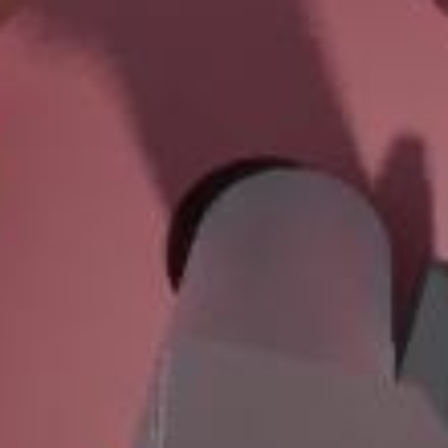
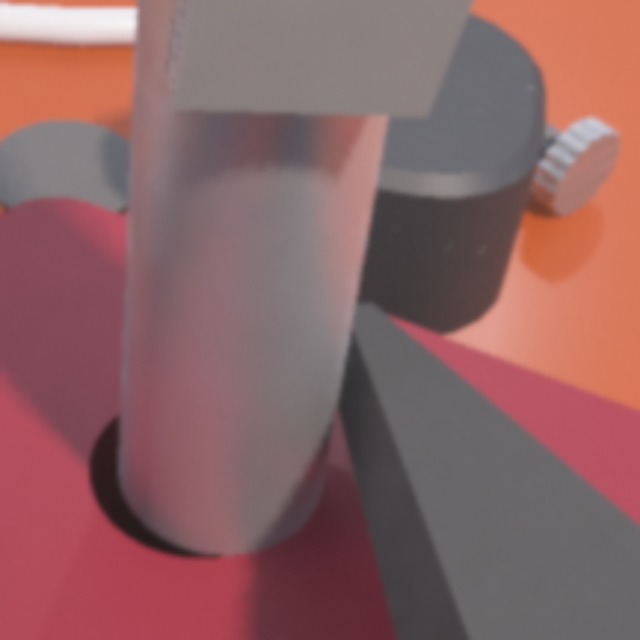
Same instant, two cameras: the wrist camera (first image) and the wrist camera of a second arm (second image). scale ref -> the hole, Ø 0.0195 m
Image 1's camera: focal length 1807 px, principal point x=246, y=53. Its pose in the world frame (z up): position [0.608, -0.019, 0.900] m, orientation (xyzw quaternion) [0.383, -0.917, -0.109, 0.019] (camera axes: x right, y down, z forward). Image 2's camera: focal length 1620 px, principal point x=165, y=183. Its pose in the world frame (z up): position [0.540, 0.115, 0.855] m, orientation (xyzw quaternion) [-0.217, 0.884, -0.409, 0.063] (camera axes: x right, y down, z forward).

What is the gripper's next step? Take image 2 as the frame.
Shift the held peg 2.5 mm left. Then push it straight in.
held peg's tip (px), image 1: x=291, y=263
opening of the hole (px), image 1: x=265, y=254
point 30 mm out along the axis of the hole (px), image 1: x=251, y=376
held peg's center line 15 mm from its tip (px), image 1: x=282, y=322
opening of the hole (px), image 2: x=192, y=471
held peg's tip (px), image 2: x=220, y=468
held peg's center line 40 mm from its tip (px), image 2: x=255, y=145
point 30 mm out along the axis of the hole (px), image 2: x=221, y=236
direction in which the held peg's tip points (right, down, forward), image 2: [-0.04, 0.74, 0.68]
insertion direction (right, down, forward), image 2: [-0.07, 0.75, 0.66]
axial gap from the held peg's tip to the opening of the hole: 0.5 mm
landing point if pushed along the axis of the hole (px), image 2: x=220, y=471
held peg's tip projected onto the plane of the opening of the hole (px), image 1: x=291, y=262
